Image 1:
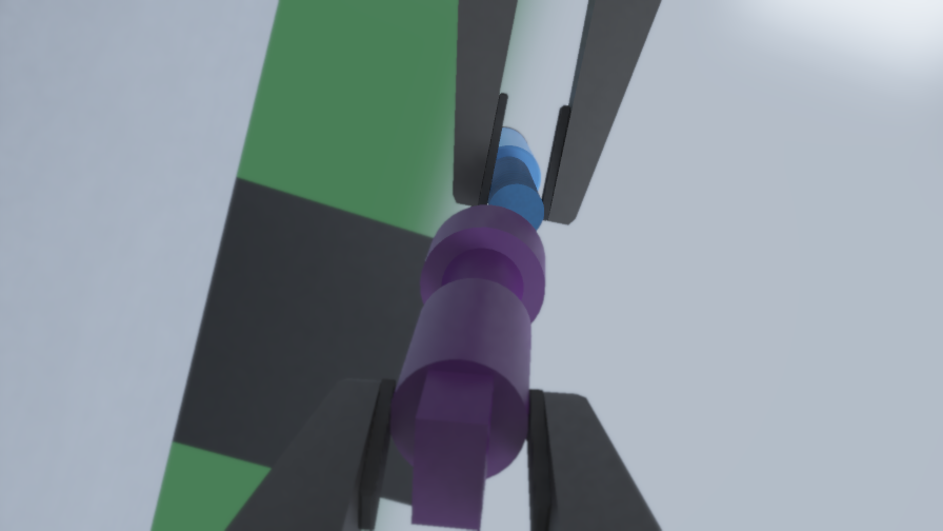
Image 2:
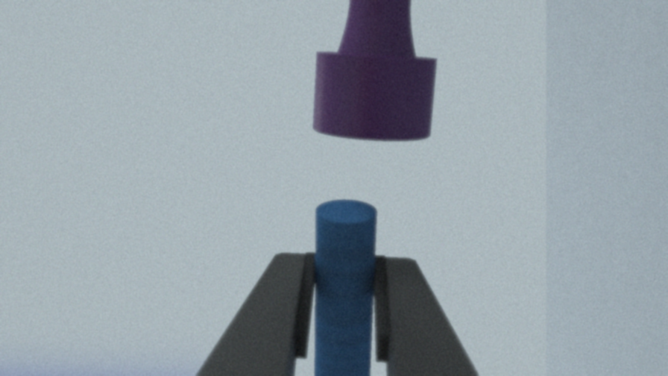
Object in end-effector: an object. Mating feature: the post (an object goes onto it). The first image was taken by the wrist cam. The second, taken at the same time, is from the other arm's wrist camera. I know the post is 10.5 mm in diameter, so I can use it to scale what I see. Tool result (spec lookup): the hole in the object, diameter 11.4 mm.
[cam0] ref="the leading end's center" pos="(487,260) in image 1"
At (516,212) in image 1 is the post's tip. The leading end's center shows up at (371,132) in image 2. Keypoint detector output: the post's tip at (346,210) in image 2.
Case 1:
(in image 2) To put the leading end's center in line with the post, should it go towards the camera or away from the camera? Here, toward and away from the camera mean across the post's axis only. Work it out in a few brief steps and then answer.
Leading end at (371,132), post at (346,210)
Gap along the axis ≈ 11.7 mm
Pushed straight on, it lands at (369,194)
Its miss has a component of 16.5 px away from the camera
Scale that way ≈ 2.11 px/mm
Offset = 16.5 / 2.11 = 7.8 mm
Answer: Towards
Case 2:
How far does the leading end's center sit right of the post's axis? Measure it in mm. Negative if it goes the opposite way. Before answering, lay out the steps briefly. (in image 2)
Leading end at (371,132), post at (346,210)
Gap along the axis ≈ 11.7 mm
Pushed straight on, it lands at (369,194)
Its miss has a component of 22.3 px right
Scale that way ≈ 5.69 px/mm
Offset = 22.3 / 5.69 = 3.9 mm
Answer: 3.9
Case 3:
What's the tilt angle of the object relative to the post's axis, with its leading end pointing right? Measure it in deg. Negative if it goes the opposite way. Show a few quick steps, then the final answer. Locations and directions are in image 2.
Leading end at (371,132)
20 mm back along its center line: (379,14)
If it were straight, that would be at (375,15)
The difference has a component of 4.0 px right
At about 6.0 px/mm, that's 4.0 / 6.0 = 0.7 mm
Its rear end leans asin(0.7 / 20) = 2° that way, so its leading end points left
Answer: -2
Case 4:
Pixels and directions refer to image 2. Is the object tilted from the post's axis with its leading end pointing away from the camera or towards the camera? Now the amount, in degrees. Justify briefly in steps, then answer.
Leading end at (371,132)
20 mm back along its center line: (379,14)
If it were straight, that would be at (375,15)
The difference has a component of 2.1 px away from the camera
At about 0.71 px/mm, that's 2.1 / 0.71 = 3.0 mm
Its rear end leans asin(3.0 / 20) = 9° that way, so its leading end points towards the camera
Answer: Towards, 9°
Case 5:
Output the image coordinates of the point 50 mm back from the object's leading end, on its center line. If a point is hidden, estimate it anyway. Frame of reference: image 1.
(464,388)
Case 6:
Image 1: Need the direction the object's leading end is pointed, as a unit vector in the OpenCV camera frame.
[0.08, -0.34, 0.94]
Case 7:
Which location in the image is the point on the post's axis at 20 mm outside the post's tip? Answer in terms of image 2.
(349,95)
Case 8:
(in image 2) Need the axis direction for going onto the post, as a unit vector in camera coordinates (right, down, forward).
[-0.02, 0.93, 0.36]
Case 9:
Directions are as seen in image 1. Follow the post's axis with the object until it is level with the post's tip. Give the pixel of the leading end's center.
(487,248)
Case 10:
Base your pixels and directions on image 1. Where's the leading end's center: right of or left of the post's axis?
Left
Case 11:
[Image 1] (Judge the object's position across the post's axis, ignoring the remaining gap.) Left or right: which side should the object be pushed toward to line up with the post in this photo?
right
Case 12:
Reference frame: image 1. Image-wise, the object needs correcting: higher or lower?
Higher
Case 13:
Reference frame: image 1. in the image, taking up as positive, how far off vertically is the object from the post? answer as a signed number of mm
-6.9 mm
